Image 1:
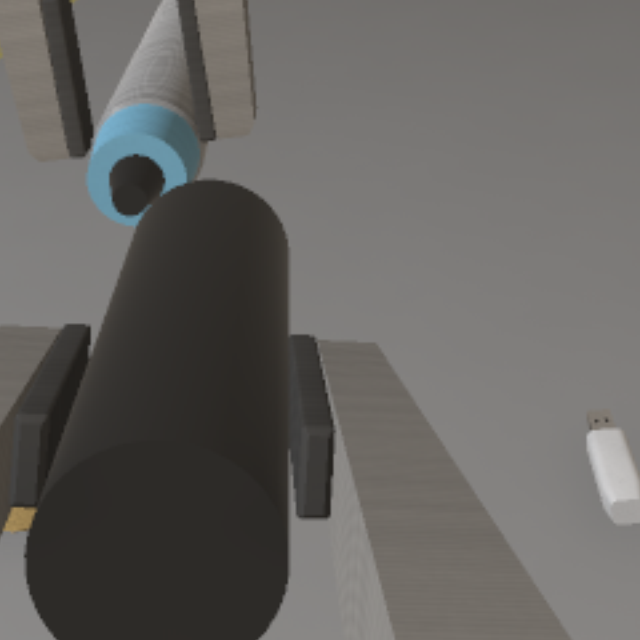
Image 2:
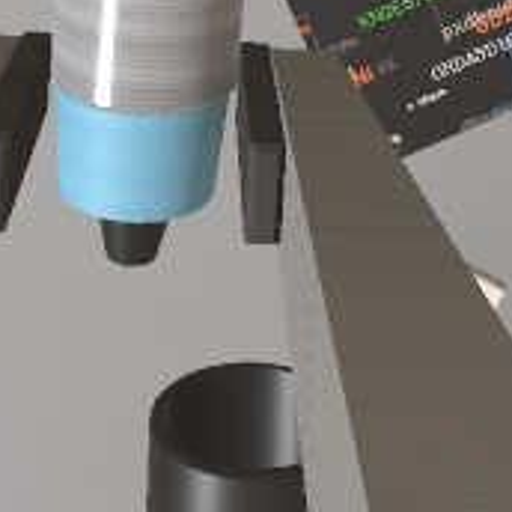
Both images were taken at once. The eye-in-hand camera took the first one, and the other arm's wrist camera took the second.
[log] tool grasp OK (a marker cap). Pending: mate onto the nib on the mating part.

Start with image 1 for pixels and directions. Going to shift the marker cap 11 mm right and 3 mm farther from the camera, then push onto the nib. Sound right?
No. That move goes the wrong way. Swing the marker cap's back end 5° farther from the camera, pivoting on its leading end. Move the marker cap 11 mm left and 3 mm farther from the camera. Then guide it straight on.
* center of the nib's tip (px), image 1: x=129, y=200
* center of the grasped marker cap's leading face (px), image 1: x=210, y=254
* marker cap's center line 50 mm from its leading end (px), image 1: x=158, y=557
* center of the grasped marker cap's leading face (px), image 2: x=253, y=414
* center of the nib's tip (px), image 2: x=131, y=252
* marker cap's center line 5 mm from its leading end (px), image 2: x=251, y=475
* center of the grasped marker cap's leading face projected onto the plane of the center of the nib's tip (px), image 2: x=265, y=251
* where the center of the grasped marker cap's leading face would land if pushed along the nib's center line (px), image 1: x=221, y=199
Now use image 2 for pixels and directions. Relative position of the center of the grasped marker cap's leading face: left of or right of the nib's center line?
right
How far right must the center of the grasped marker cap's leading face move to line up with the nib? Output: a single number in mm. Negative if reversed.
-11
